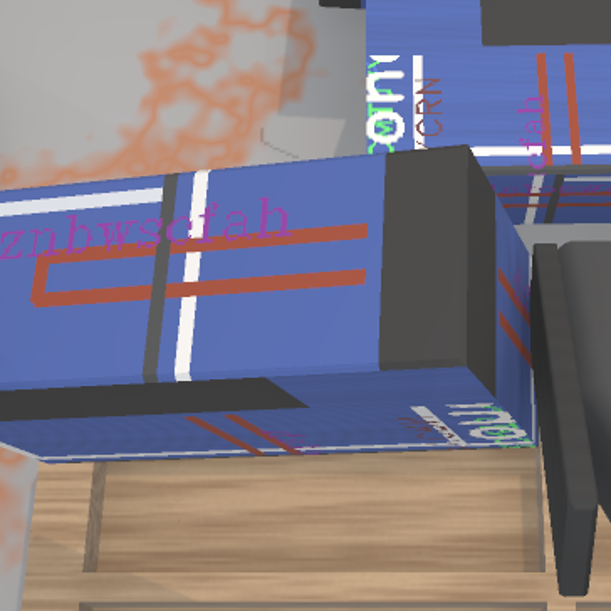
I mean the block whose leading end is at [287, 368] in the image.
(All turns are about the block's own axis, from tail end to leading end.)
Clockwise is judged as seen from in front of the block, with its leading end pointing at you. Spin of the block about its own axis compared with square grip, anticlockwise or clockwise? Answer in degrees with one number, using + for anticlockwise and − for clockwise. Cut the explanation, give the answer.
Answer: 1
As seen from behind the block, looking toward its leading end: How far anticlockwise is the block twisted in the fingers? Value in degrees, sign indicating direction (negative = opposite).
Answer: -1
